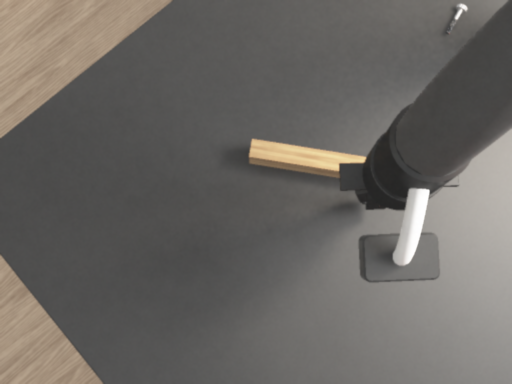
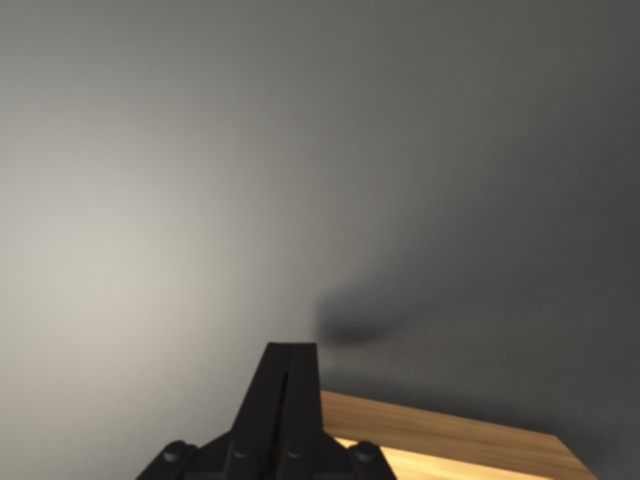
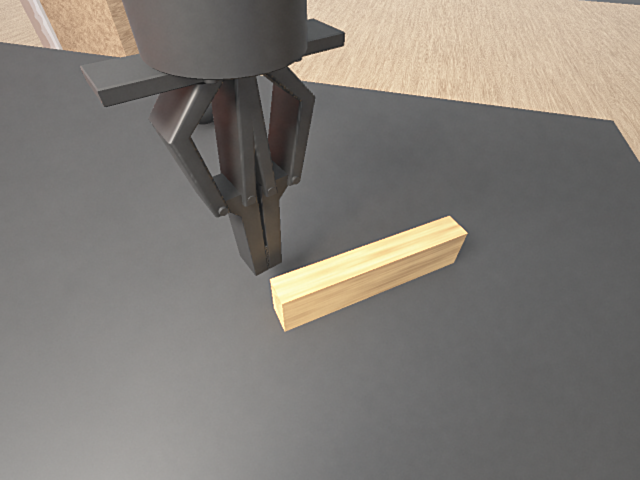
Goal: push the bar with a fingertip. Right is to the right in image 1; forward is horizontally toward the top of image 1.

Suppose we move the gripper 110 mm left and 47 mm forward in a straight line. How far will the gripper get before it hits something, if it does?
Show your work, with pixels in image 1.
Path of the gripper's tip: (374, 199) to (267, 154)
Height above the table: 26 mm to 26 mm
After 43 mm, a finger hits the bar at (344, 171).
Answer: About 43 mm
